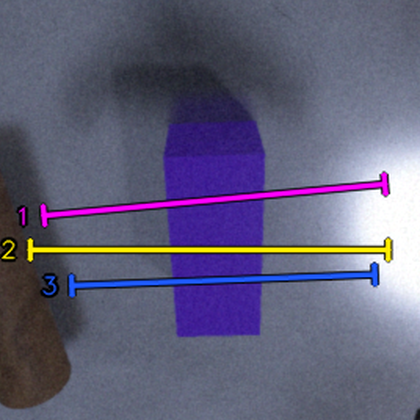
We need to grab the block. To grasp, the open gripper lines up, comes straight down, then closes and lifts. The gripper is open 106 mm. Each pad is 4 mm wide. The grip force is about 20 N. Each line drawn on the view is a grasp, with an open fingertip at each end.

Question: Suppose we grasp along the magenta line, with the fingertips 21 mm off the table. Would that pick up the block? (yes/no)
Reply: yes
